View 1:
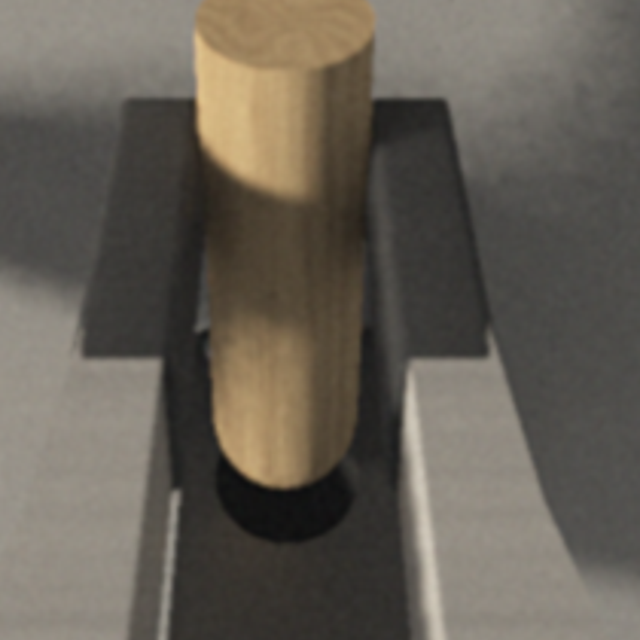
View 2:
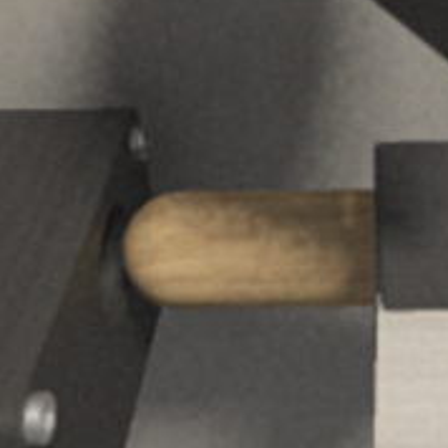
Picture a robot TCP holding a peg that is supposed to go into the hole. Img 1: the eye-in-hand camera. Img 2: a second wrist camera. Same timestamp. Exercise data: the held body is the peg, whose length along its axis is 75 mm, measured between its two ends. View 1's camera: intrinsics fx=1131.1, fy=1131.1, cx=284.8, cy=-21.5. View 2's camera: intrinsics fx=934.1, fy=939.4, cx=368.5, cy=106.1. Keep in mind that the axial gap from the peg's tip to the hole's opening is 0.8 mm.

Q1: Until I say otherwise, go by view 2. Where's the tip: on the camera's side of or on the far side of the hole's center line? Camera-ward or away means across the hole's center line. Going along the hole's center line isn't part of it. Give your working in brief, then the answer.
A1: View 2: tip at [125, 251], hole at [116, 263]
View 1: tip at [285, 453], hole at [286, 476]
Let g be the gap along the axis, d the offset away from view 2's camera, and s the offset downward in view 2
s ≈ -2.1 mm
In view 2 it looks 1.3 mm out along the axis: 0.97 g + 0.26 d = 1.3
In view 1 it looks -0.2 mm across the axis (right is positive): 0.65 d + 0.76 s = -0.2
Solving: g = 0.8 mm, d = 2.1 mm
So: far side
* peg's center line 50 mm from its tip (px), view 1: [285, 191]
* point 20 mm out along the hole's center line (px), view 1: [286, 383]
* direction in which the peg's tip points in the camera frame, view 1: [0.00, 0.86, 0.52]
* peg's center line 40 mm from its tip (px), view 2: [358, 247]
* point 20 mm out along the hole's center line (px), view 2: [235, 262]
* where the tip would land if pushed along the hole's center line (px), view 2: [120, 251]
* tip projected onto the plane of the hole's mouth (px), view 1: [285, 457]
